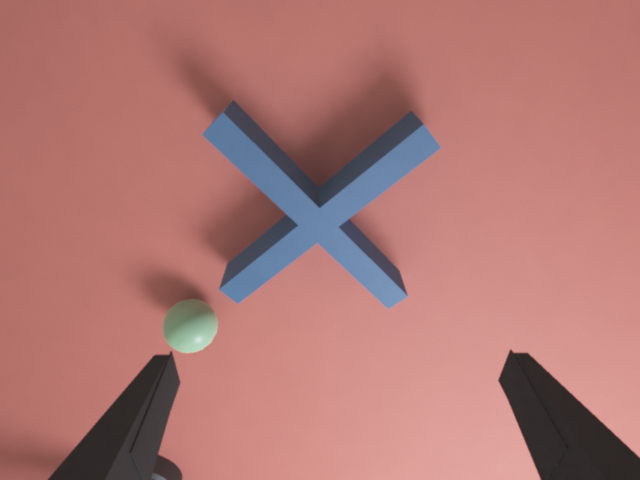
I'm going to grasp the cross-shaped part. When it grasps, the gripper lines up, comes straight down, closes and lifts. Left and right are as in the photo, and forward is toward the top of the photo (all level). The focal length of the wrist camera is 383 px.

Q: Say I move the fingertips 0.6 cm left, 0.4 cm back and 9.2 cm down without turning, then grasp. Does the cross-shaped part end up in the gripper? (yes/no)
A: no

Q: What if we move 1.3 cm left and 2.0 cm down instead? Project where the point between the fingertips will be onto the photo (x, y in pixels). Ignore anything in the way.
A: (303, 323)

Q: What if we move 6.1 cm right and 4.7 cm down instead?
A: (474, 278)

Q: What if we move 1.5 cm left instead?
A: (297, 366)

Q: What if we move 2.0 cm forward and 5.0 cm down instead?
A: (335, 236)

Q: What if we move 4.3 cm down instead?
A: (334, 286)

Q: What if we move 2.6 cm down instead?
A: (337, 312)

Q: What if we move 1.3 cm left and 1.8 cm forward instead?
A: (299, 326)

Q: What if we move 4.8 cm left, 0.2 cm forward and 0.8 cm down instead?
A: (199, 344)
